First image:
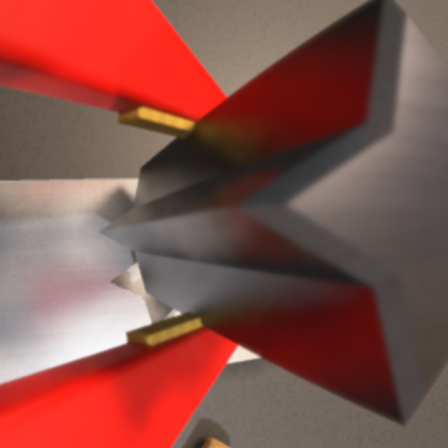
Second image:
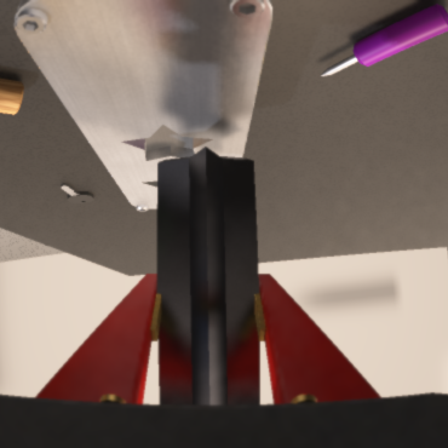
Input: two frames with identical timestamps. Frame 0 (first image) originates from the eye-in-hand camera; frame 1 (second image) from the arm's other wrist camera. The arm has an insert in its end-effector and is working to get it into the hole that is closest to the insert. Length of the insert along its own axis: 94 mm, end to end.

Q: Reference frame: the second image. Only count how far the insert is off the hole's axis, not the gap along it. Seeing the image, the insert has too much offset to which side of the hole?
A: The right
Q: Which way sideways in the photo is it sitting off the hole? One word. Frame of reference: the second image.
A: right
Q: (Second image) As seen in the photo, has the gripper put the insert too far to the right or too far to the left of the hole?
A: It has put it too far to the right.
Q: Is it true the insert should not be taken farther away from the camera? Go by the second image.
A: No
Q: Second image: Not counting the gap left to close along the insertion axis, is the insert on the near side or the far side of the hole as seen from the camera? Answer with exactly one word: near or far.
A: near
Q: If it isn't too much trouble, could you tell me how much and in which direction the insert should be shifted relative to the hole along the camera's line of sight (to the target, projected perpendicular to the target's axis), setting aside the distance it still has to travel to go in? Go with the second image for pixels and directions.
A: 4.0 mm away from the camera
